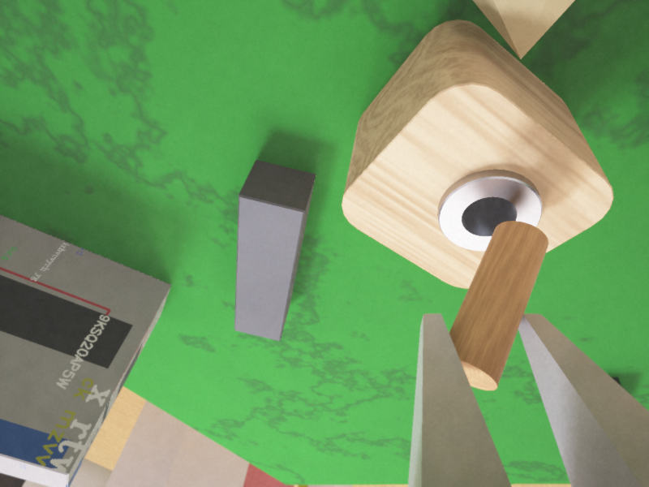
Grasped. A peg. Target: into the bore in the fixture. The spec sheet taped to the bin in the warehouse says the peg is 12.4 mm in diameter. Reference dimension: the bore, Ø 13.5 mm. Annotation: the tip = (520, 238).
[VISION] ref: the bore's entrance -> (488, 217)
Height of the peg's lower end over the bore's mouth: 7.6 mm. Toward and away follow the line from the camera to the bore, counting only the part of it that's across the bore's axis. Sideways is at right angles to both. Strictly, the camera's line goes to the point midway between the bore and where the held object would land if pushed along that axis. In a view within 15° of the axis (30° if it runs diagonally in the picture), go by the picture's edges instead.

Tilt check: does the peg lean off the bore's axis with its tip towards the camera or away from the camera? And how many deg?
4° towards

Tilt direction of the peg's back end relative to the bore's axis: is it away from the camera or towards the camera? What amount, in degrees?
4° away

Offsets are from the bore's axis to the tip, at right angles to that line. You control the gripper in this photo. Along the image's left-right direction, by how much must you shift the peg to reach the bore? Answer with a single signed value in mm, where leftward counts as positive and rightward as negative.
+6.1 mm

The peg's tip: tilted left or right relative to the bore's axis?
right

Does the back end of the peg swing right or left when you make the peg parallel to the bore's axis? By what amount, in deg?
26° right
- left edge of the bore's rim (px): (461, 223)
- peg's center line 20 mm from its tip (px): (493, 305)
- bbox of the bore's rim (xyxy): [461, 197, 517, 236]
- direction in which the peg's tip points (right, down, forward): [0.50, -0.76, 0.42]
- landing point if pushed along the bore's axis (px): (515, 217)
